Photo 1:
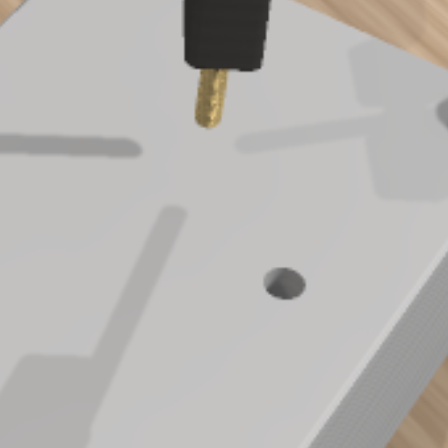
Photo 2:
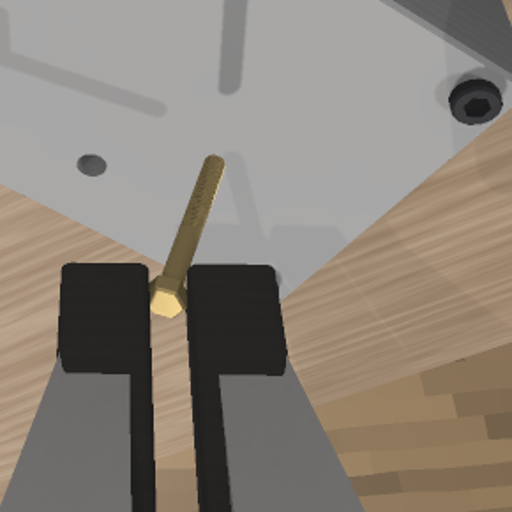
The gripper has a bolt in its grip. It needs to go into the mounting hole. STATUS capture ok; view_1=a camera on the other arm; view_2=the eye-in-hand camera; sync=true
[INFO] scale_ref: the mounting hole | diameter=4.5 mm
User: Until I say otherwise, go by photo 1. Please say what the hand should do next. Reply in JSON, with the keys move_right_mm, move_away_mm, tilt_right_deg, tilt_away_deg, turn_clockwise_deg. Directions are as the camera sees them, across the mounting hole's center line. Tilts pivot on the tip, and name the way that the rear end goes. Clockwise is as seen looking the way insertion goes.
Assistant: {"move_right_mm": 10.6, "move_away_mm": -16.3, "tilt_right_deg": -1, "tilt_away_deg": 13, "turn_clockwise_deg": 0}
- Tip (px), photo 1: (207, 117)
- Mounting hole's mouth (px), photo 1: (284, 283)
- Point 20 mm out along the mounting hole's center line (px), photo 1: (306, 148)
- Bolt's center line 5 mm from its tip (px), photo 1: (211, 92)
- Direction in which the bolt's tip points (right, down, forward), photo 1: [-0.07, 0.59, 0.80]
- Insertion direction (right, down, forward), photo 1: [-0.09, 0.76, 0.65]
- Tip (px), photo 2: (215, 162)
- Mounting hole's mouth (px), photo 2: (91, 165)
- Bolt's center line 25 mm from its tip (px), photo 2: (165, 298)
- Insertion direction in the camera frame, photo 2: [0.09, -0.60, 0.79]
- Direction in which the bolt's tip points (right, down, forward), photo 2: [0.31, -0.56, 0.77]
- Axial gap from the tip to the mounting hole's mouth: 0.65 cm
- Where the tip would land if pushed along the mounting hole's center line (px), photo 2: (215, 131)
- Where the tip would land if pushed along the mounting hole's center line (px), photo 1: (202, 159)
